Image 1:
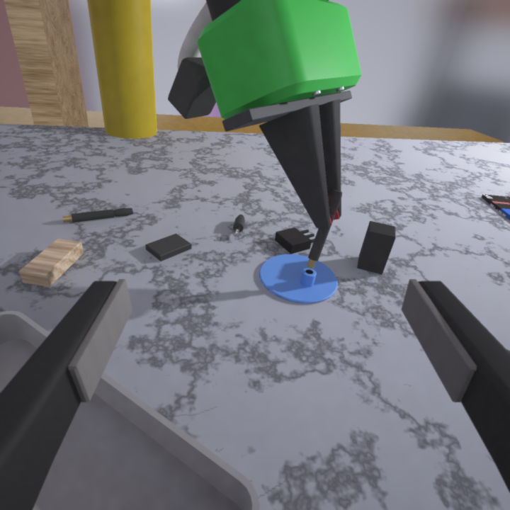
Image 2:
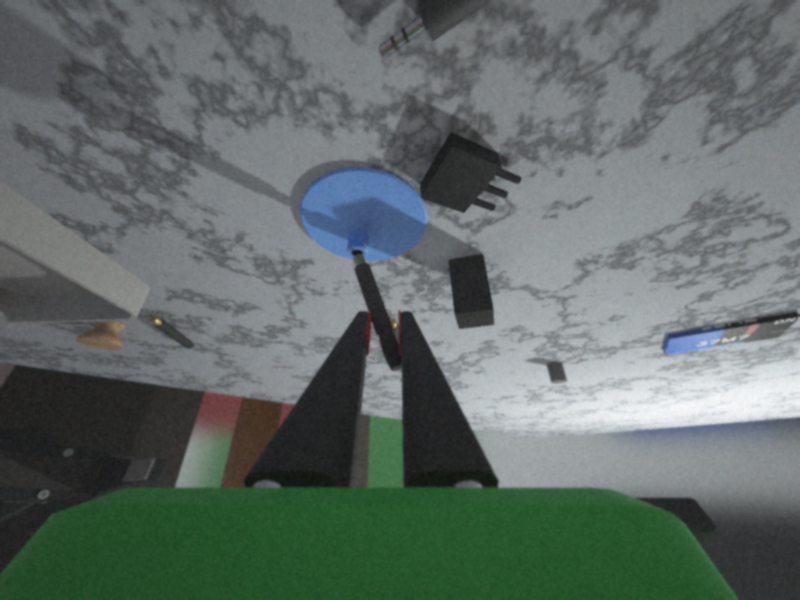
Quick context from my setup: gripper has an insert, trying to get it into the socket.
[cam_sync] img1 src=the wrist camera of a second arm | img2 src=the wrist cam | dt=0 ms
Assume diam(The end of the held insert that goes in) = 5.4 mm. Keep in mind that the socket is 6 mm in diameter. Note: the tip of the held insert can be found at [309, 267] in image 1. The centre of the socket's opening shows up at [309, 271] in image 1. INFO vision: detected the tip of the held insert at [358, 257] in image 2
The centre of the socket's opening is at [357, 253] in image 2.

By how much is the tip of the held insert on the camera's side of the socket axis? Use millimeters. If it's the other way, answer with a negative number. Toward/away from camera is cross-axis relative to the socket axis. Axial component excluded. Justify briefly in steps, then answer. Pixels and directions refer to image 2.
Image 2: tip at [358, 257], socket at [357, 253]
Image 1: tip at [309, 267], socket at [309, 271]
Let g be the gap along the axis, d the offset away from image 2's camera, and s the offset to the right in image 2
s ≈ 0.8 mm
In image 2 it looks 1.9 mm out along the axis: 0.78 g + 0.62 d = 1.9
In image 1 it looks 3.3 mm out along the axis: 0.82 g - 0.28 d + 0.49 s = 3.3
Solving: g = 3.2 mm, d = -1.0 mm
Answer: 1.0
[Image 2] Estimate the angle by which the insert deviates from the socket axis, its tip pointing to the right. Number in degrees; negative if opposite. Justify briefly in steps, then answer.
Tip at [358, 257]
50 mm back along its center line: [390, 348]
If it were straight, that would be at [350, 354]
The difference has a component of 39.6 px to the right
At about 2.44 px/mm, that's 39.6 / 2.44 = 16.2 mm
Its back end leans asin(16.2 / 50) = 19° that way, so its tip points to the left
Answer: -19
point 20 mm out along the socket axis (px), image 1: [314, 249]
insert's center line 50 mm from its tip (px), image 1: [333, 202]
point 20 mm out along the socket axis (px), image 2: [354, 287]
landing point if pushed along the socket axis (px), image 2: [358, 252]
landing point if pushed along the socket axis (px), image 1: [309, 270]
